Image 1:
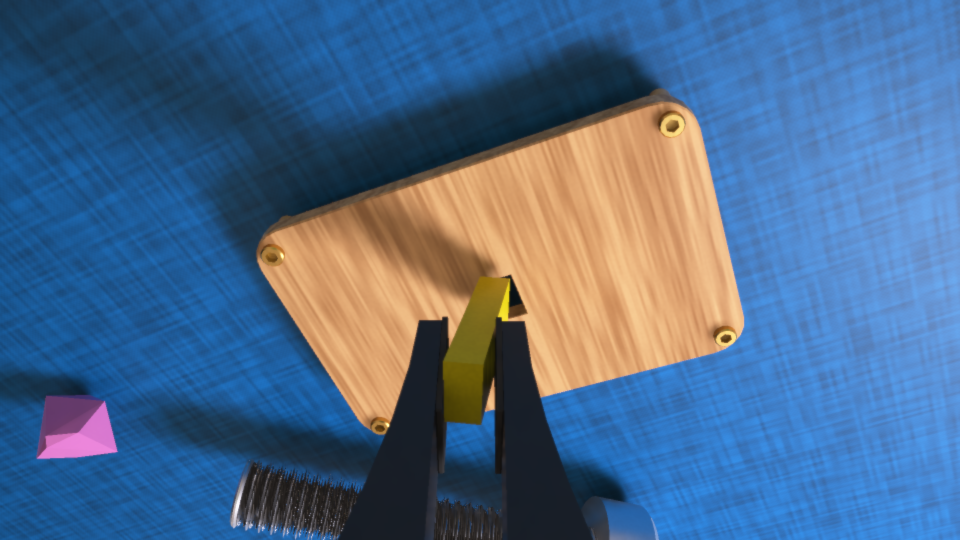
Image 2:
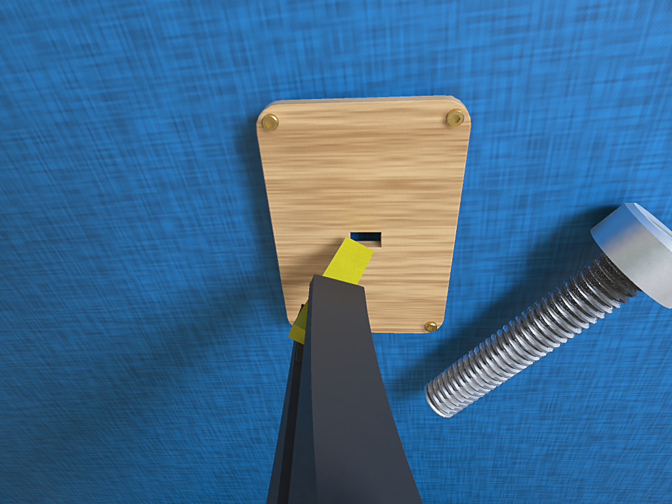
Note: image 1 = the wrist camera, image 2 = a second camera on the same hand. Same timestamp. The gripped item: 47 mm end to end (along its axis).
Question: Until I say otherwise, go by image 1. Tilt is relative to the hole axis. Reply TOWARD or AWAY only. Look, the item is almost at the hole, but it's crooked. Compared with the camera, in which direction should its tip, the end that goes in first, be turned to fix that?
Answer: TOWARD

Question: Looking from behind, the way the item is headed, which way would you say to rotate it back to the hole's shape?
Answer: Counterclockwise.

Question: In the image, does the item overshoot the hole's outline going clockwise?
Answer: Yes.

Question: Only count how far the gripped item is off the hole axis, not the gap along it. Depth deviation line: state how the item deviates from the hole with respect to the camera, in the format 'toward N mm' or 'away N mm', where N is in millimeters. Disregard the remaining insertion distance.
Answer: toward 2.3 mm

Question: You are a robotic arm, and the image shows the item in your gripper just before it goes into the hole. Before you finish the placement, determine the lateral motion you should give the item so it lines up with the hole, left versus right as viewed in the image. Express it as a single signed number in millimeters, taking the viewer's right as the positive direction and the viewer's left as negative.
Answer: +2.6 mm

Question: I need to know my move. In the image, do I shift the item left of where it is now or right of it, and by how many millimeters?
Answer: Right of it, 2.6 mm

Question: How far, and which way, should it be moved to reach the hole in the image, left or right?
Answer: 2.6 mm right

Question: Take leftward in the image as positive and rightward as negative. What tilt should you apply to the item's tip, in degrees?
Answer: 6°
